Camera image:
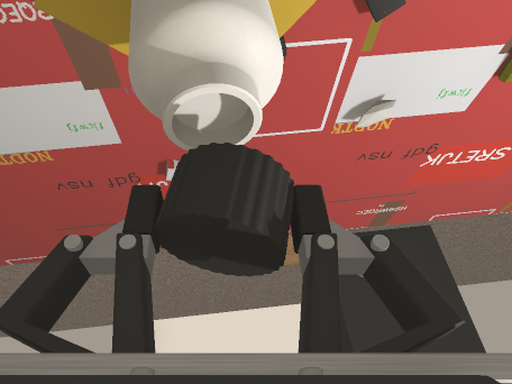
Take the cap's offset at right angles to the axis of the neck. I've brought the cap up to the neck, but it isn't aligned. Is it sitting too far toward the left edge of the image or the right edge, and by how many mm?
The right edge, 5 mm
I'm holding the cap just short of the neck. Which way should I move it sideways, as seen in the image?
Left.
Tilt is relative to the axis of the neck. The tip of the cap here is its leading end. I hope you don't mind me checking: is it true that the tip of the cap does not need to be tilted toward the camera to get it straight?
No
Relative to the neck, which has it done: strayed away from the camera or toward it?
away
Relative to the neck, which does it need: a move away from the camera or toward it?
toward
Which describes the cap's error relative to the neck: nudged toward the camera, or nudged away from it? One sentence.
It's nudged away from the camera.
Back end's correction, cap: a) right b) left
a
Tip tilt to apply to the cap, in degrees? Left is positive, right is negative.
+18°
